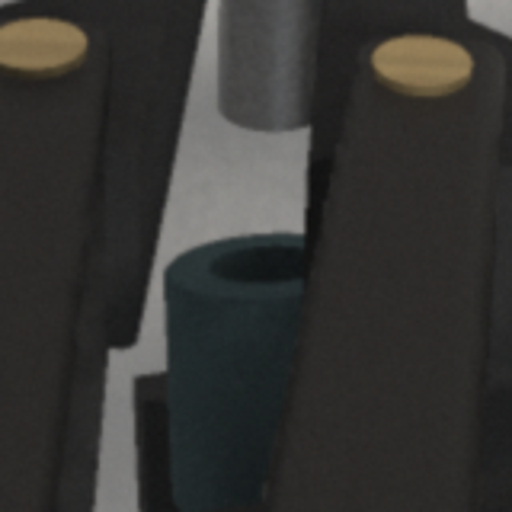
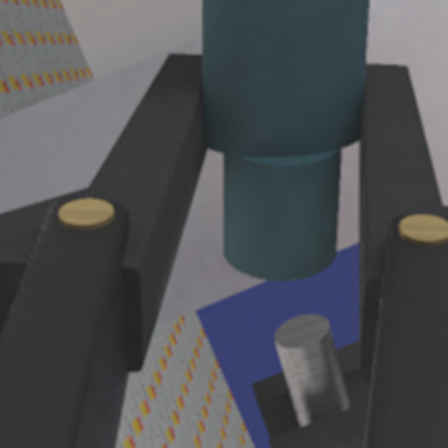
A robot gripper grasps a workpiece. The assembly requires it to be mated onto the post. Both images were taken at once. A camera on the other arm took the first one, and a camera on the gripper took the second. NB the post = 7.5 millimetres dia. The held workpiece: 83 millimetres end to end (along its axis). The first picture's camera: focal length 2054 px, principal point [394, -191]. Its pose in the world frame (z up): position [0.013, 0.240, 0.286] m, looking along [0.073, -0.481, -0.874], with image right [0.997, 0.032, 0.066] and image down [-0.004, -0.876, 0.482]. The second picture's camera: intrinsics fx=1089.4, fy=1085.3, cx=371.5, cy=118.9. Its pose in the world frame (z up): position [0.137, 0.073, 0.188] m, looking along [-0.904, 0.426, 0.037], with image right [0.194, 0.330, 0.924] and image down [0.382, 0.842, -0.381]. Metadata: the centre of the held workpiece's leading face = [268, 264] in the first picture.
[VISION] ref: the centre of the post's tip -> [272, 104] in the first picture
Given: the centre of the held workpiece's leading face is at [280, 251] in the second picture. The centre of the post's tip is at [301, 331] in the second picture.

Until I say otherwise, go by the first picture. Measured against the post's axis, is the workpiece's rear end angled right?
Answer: yes
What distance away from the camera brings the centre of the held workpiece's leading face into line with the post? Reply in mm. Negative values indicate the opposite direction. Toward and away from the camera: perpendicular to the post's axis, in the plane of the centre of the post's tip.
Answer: 0.0
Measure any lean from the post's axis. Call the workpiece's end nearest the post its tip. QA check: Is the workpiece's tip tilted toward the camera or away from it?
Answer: The tip is tilted 15° away from the camera.
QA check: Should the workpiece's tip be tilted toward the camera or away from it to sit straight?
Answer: The tip should be tilted 15° toward the camera.
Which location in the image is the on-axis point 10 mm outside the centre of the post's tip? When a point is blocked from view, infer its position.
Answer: [268, 232]
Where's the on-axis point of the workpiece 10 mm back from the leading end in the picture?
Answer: [273, 402]
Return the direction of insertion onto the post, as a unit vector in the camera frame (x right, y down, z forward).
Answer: [0.05, -0.94, -0.35]
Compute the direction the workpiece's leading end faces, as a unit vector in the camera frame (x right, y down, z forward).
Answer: [-0.03, -0.99, -0.11]
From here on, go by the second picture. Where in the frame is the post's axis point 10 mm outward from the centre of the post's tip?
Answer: [284, 268]
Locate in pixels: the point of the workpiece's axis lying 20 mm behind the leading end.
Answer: [284, 109]
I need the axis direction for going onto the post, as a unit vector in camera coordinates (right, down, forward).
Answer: [0.20, 0.90, 0.40]
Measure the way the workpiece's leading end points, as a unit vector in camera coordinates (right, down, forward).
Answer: [-0.06, 0.91, 0.41]
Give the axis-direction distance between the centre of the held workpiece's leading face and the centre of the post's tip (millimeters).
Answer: 12.5
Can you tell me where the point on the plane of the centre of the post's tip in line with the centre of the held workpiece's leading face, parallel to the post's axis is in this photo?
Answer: [302, 331]
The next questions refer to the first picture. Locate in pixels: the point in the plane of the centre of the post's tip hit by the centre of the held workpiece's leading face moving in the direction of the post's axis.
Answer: [272, 104]
